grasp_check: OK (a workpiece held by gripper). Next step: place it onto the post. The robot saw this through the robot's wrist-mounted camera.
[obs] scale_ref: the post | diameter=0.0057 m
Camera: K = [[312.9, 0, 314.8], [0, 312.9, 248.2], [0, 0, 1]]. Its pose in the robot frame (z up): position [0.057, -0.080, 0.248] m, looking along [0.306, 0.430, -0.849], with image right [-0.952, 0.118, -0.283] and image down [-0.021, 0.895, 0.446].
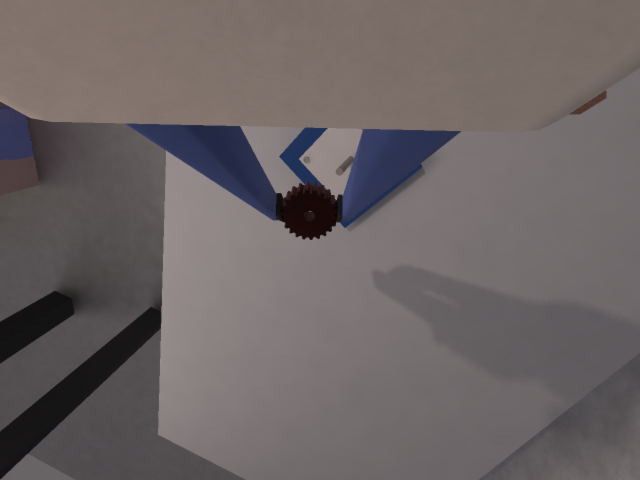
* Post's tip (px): (339, 171)
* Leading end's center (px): (310, 207)
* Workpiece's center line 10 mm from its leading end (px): (309, 216)
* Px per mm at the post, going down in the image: 1.3
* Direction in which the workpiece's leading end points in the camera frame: [0.03, -0.58, 0.82]
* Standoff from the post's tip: 73.6 mm
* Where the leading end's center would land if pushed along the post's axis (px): (339, 174)

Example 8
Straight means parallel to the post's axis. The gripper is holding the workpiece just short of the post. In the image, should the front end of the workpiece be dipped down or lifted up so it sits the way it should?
down

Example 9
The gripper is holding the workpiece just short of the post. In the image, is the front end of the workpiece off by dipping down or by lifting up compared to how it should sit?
up

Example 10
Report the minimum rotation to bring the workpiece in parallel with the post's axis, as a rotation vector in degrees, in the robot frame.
[10, 14, 0]

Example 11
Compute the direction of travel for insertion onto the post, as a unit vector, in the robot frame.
[0.00, 0.00, -1.00]

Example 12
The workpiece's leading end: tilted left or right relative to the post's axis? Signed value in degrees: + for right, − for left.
-15

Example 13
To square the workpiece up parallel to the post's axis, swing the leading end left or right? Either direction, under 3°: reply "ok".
Right

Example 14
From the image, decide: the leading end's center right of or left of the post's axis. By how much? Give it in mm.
Left, 0.1 mm

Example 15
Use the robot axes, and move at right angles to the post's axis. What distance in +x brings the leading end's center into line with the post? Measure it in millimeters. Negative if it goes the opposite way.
-0.4

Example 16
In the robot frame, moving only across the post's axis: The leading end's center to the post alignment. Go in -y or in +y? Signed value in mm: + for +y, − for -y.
-2.1
